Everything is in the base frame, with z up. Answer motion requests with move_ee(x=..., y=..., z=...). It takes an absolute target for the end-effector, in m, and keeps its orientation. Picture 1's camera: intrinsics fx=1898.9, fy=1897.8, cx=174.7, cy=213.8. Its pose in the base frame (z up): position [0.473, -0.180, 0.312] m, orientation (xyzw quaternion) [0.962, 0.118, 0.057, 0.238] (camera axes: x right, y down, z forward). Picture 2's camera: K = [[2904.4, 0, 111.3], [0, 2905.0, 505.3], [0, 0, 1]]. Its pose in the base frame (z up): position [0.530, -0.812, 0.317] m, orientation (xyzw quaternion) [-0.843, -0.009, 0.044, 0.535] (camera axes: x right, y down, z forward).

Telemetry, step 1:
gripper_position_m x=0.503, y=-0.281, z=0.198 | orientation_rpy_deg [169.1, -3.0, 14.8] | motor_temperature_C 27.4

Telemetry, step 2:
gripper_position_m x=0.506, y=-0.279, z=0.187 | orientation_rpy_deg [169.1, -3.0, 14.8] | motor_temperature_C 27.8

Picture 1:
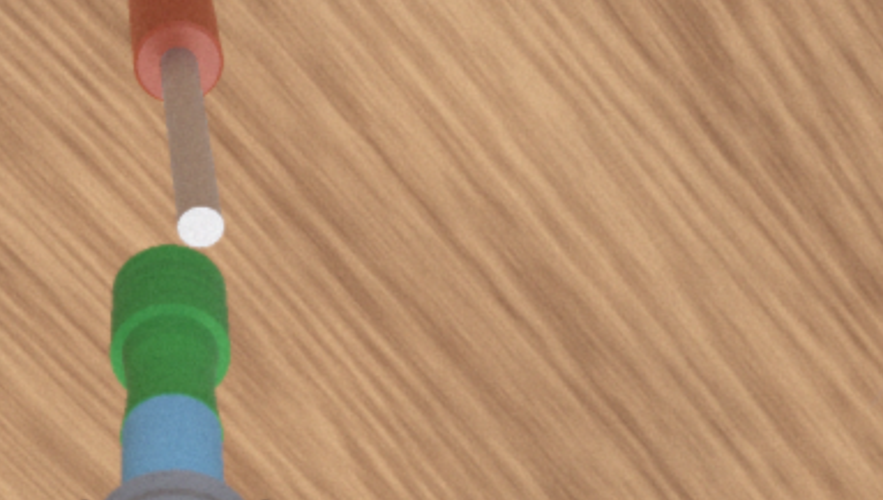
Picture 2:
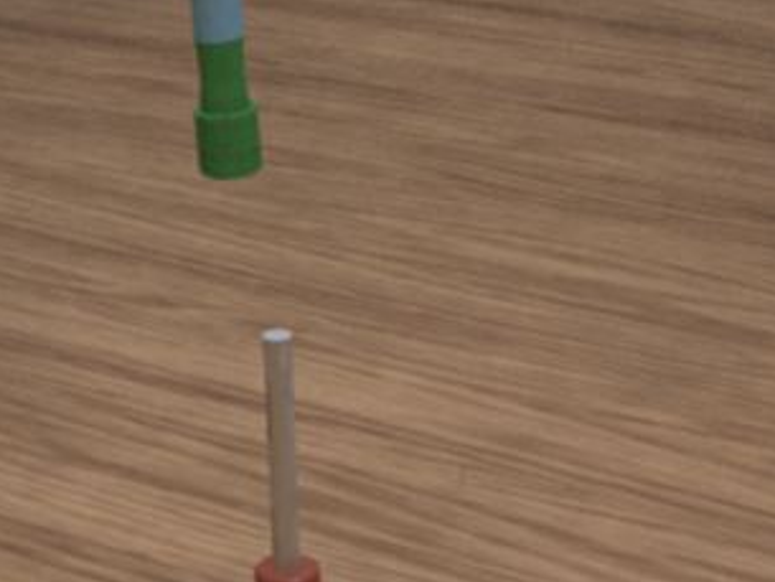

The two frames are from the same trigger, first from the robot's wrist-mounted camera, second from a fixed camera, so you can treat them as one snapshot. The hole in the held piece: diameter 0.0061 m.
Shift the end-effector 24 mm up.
move_ee(x=0.506, y=-0.279, z=0.211)
